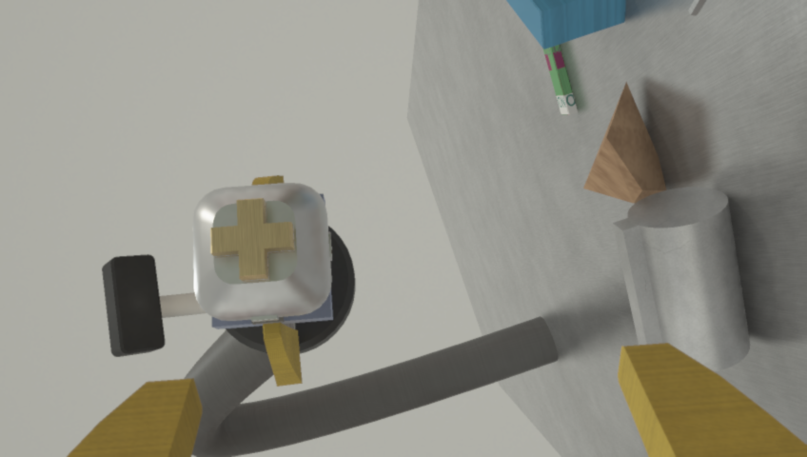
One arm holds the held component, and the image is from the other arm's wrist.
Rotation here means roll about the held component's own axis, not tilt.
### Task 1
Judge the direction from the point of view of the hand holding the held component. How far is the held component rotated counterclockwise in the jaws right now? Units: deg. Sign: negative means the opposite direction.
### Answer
2
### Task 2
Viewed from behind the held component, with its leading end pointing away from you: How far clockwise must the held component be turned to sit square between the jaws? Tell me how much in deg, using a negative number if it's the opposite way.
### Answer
2
